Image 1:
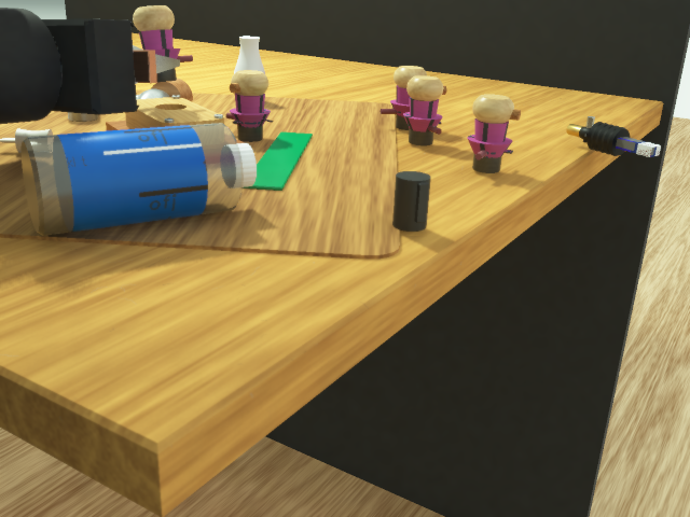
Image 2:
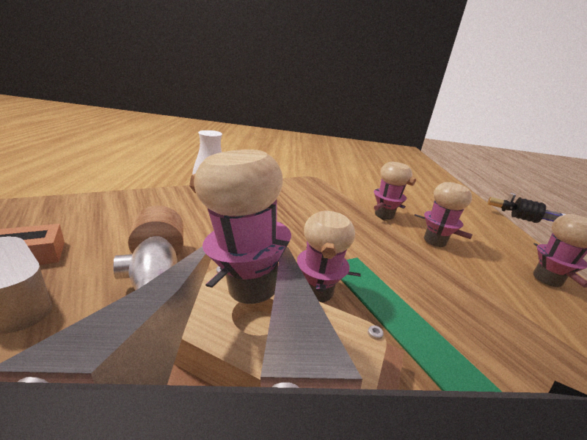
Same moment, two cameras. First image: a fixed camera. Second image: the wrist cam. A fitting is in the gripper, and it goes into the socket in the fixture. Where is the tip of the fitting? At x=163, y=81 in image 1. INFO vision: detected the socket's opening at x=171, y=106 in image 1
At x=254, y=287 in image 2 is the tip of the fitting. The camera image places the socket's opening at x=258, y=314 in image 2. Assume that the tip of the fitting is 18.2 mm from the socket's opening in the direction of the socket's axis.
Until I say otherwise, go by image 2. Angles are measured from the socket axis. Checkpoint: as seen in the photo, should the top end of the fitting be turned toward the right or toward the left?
right
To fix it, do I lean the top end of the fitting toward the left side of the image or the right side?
Right side
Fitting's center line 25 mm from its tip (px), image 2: x=246, y=230
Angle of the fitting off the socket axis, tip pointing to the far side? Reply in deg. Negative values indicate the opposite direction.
-3
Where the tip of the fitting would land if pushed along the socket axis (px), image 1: x=164, y=107
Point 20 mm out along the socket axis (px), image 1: x=169, y=78
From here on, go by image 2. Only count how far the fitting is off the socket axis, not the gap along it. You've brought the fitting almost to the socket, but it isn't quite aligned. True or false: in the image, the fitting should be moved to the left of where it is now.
False
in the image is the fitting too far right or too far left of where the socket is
too far left
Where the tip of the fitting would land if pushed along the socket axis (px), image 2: x=252, y=321
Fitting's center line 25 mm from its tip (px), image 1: x=157, y=45
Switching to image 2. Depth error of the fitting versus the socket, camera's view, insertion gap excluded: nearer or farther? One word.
nearer
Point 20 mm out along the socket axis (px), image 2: x=261, y=277
